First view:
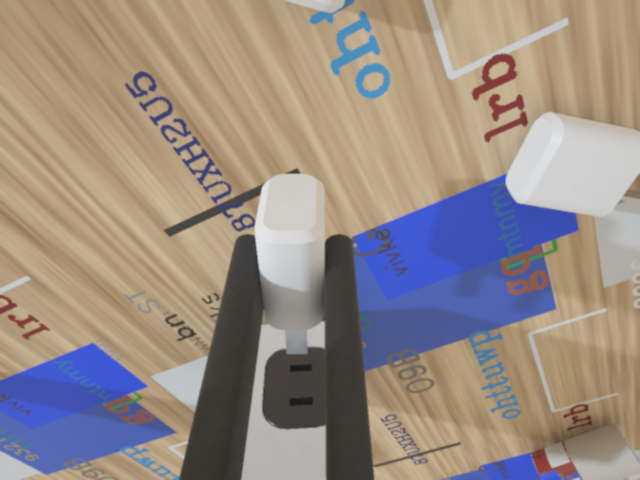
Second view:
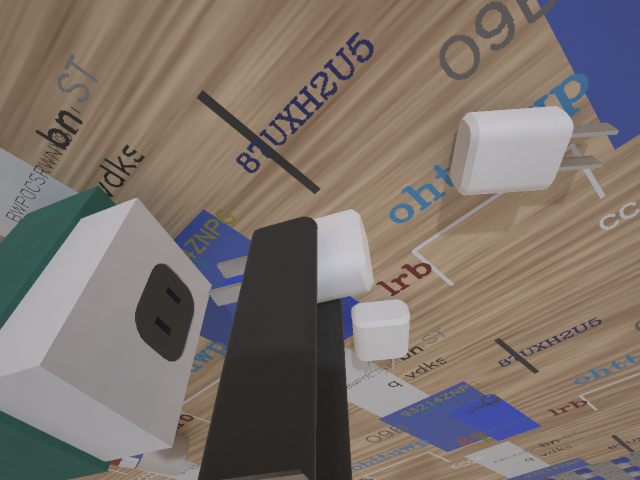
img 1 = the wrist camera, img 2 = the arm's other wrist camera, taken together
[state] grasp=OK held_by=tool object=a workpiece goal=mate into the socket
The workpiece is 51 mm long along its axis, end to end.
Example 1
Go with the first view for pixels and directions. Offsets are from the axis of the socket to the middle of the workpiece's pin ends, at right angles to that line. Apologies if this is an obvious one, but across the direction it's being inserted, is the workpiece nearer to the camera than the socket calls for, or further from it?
further
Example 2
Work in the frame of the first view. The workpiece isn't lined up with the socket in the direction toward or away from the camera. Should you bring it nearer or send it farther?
Nearer
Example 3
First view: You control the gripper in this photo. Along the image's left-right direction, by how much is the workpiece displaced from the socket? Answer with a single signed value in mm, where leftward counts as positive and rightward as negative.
-0.7 mm
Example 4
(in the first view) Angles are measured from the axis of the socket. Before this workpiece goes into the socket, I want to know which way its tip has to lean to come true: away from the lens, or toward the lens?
Toward the lens
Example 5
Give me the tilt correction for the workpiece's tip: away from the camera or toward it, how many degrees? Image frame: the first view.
Toward the camera, 2°
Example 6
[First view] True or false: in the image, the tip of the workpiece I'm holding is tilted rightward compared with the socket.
False
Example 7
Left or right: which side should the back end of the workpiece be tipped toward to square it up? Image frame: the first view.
Left
